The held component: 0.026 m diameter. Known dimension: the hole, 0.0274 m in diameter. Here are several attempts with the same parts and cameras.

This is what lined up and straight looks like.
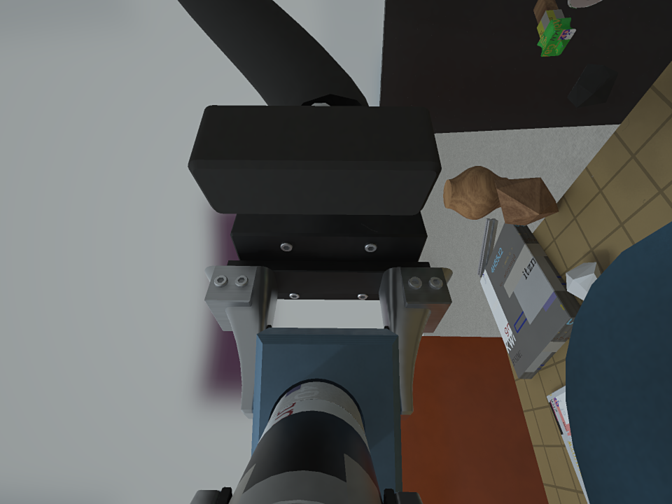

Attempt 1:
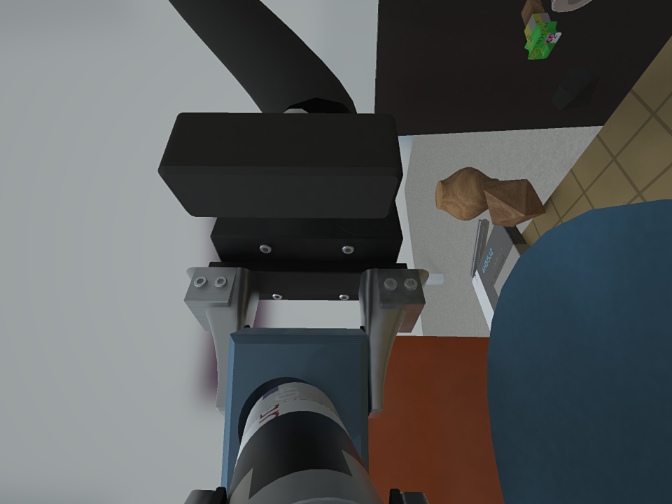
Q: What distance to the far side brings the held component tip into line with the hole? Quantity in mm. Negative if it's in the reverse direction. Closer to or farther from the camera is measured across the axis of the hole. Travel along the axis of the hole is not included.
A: 1.0
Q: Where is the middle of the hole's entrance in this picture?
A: (285, 427)
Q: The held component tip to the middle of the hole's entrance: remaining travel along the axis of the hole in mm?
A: 3.5 mm

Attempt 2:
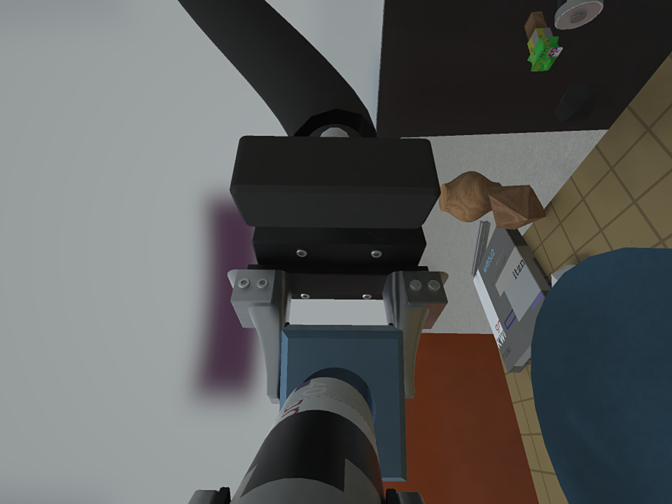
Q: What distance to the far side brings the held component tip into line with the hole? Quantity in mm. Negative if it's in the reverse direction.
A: 2.2
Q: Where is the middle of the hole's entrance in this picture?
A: (334, 410)
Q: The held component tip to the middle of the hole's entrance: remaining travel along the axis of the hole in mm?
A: 16.0 mm

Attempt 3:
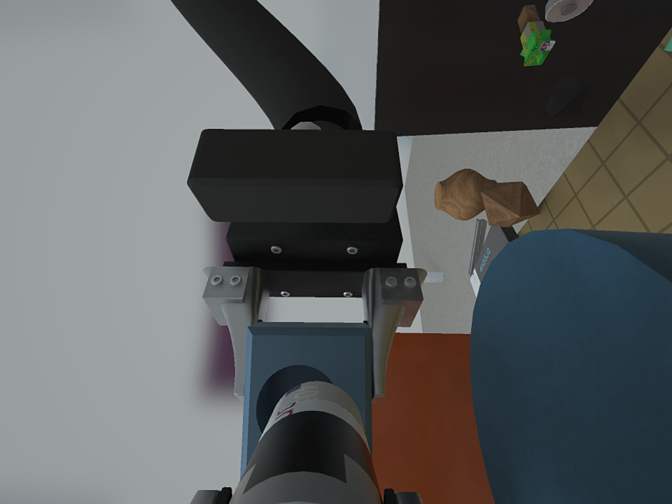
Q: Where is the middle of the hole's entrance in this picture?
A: (298, 409)
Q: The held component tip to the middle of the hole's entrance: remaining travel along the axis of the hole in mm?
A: 13.6 mm
